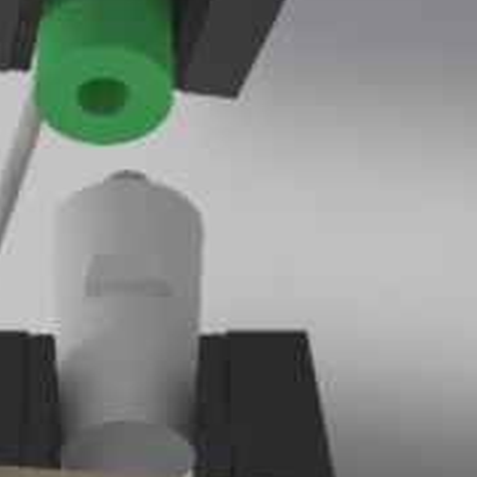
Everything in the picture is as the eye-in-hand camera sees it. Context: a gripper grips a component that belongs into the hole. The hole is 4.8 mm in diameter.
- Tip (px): (127, 186)
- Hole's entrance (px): (103, 97)
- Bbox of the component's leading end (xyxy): [101, 169, 152, 203]
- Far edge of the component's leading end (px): (126, 203)
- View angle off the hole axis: 45°
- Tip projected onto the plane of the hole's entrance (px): (126, 78)
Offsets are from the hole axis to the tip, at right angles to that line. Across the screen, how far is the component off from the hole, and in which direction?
2.0 mm to the right
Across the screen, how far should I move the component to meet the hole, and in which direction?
2.0 mm to the left
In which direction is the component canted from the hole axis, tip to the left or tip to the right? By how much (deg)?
0°
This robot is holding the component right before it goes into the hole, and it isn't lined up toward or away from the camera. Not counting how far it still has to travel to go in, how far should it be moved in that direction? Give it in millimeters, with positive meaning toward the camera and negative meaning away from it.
-2.4 mm
